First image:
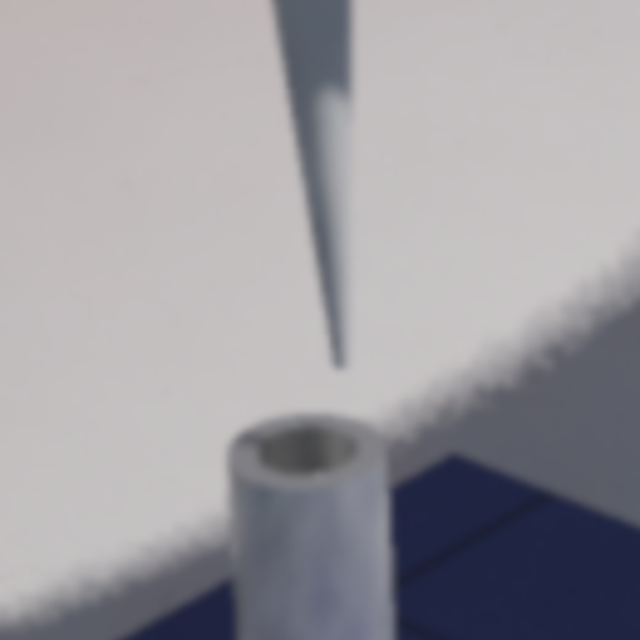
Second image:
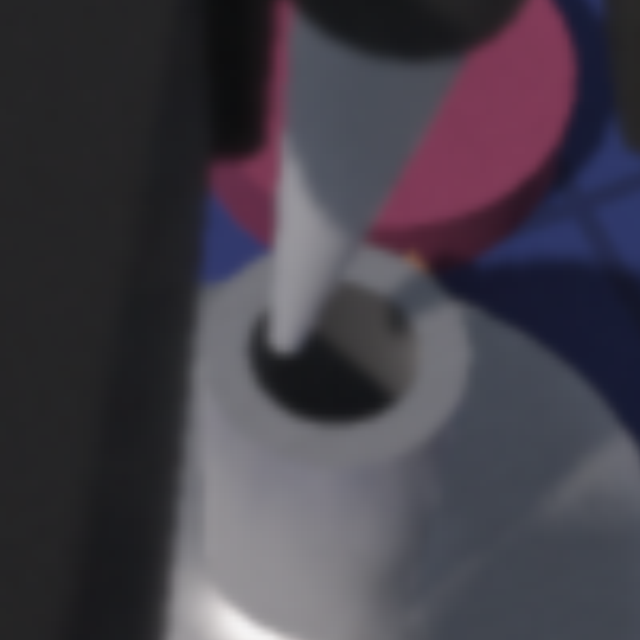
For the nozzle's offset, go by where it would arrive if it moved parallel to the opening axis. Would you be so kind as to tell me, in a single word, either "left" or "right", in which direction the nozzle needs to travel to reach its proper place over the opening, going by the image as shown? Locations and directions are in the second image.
right

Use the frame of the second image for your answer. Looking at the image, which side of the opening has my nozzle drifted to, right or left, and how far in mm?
Left, 3 mm

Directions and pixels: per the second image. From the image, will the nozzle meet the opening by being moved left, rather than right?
No

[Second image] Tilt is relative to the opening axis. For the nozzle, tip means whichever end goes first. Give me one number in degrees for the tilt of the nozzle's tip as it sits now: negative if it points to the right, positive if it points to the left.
+5°

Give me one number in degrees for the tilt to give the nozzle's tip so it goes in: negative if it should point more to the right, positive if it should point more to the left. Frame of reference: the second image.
-5°

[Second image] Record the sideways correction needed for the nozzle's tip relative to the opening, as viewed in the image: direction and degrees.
Right, 5°

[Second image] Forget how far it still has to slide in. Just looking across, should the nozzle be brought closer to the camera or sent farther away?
farther away
